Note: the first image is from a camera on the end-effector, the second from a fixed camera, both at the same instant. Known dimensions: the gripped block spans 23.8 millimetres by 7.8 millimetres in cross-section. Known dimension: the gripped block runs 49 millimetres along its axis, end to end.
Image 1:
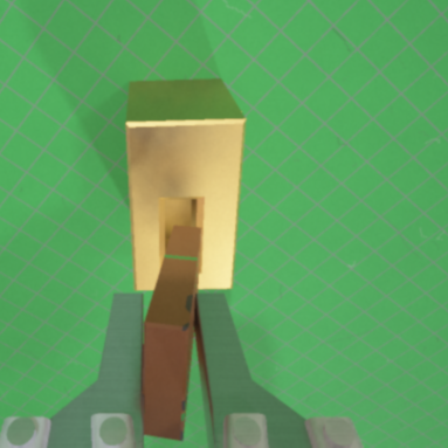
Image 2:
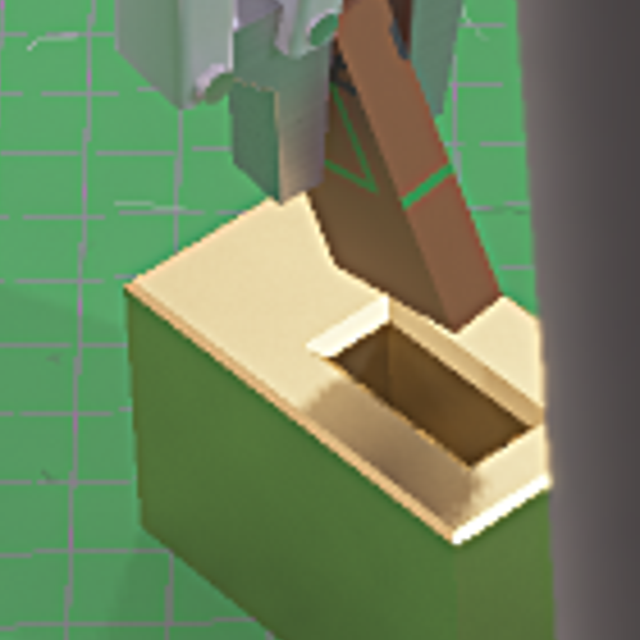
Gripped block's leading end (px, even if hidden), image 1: (185, 264)
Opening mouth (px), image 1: (181, 237)
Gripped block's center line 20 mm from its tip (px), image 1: (179, 300)
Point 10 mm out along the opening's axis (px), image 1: (183, 257)
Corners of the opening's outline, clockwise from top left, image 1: (165, 203), (197, 202), (195, 269), (165, 270)
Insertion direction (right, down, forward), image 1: [0.00, -0.45, 0.89]
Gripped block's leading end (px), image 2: (419, 284)
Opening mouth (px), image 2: (428, 380)
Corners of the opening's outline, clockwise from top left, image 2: (327, 346), (387, 308), (530, 415), (469, 455)
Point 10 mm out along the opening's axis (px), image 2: (426, 321)
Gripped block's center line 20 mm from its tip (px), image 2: (369, 159)
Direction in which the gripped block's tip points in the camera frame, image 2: [0.30, 0.76, 0.58]
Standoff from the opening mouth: 15 mm
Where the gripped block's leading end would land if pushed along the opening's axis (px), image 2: (421, 374)
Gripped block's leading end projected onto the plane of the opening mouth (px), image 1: (181, 234)

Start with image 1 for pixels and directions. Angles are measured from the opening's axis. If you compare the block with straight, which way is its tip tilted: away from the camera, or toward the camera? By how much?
Away from the camera, 15 degrees

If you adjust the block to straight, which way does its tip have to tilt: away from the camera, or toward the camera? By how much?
Toward the camera, 15 degrees

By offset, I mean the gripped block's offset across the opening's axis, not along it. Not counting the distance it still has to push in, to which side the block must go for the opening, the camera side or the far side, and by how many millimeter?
To the far side, 1 mm.

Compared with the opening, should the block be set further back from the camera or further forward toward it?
Further back

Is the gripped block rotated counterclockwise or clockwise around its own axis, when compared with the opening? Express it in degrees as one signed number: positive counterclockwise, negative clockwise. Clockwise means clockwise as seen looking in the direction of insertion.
-2

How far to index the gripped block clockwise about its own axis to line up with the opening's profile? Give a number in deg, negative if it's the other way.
-2

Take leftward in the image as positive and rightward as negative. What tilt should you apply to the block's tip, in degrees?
8°

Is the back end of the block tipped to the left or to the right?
left

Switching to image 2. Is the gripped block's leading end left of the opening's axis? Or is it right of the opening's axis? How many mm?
1 mm left
